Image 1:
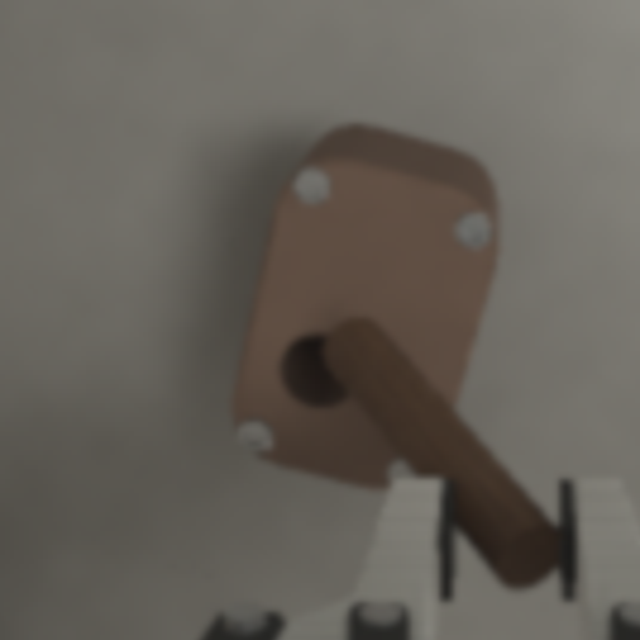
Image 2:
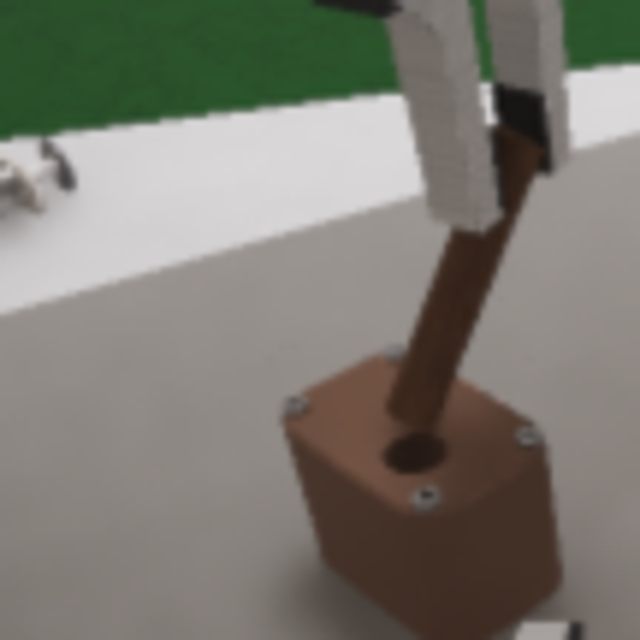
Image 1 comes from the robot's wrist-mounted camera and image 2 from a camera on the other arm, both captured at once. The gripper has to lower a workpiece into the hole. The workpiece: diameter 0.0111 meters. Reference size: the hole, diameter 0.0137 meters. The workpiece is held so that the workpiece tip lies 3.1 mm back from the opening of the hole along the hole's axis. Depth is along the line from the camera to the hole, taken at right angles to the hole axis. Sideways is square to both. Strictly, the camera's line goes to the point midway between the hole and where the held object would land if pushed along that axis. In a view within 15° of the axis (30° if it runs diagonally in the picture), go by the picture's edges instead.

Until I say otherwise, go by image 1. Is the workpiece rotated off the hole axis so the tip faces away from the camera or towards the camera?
Towards
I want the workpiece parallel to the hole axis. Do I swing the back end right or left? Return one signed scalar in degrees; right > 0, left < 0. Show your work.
Tip at (354, 346)
50 mm back along its center line: (494, 513)
If it were straight, that would be at (319, 454)
The difference has a component of 188.9 px right
At about 7.15 px/mm, that's 188.9 / 7.15 = 26.4 mm
Its back end leans asin(26.4 / 50) = 32° that way, so its tip points left
Final answer: -32
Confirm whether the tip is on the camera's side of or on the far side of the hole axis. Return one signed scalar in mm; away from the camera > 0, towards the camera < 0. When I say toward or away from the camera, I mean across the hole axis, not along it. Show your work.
Image 1: tip at (354, 346), hole at (319, 371)
Image 2: tip at (410, 416), hole at (415, 453)
Let g be the gap along the axis, d the offset away from image 1's camera, and s the offset to the right in image 1
s ≈ 4.1 mm
In image 1 it looks -6.0 mm out along the axis: 0.33 g + 0.94 d - 0.02 s = -6.0
In image 2 it looks 7.5 mm out along the axis: 0.8 g - 0.54 d + 0.26 s = 7.5
Solving: g = 3.1 mm, d = -7.4 mm
Final answer: -7.4
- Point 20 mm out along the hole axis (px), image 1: (305, 410)
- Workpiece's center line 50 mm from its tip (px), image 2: (497, 191)
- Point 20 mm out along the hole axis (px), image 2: (398, 372)
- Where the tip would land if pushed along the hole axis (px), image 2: (412, 428)
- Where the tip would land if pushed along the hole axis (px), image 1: (355, 340)
